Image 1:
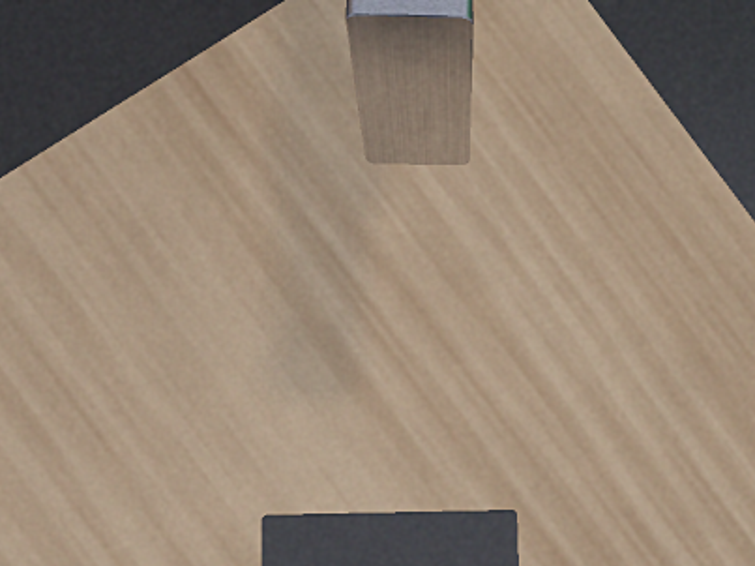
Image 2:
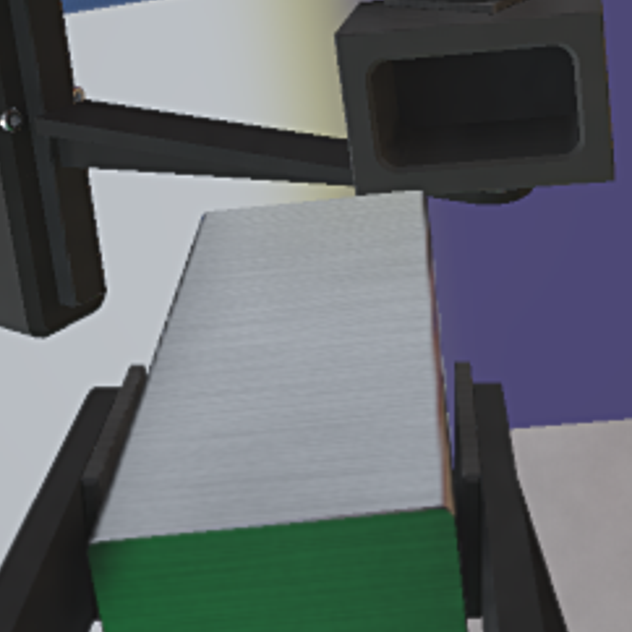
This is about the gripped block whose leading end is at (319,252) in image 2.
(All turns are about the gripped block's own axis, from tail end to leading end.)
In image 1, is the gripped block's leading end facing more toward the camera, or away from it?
Toward

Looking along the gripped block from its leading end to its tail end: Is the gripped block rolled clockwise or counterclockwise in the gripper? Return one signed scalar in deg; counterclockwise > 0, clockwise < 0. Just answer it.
-5
